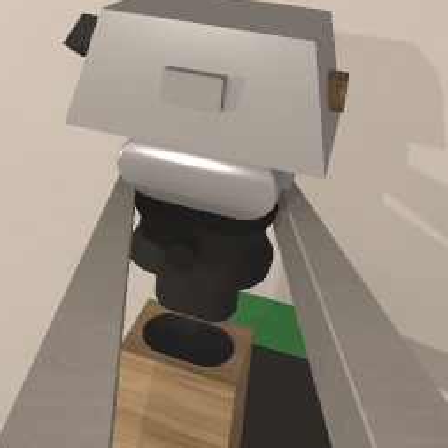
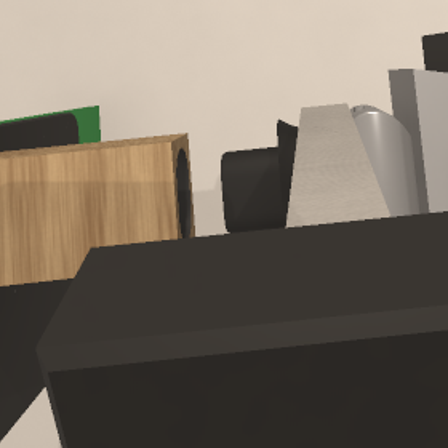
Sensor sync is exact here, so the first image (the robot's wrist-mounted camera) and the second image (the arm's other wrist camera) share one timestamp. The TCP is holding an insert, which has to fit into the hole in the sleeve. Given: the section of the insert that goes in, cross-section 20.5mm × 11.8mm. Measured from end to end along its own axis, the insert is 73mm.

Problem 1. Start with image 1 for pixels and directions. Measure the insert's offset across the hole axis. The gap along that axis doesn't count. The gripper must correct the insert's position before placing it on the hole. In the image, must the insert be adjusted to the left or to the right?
To the left
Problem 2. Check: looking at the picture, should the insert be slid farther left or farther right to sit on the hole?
Farther left
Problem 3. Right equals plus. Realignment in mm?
-0.9 mm
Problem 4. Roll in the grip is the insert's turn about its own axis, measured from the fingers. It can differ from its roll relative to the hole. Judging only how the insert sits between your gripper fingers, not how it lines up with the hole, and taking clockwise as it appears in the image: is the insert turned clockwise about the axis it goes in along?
Yes
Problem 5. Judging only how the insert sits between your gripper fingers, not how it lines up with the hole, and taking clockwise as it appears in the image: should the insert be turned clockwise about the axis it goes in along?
No
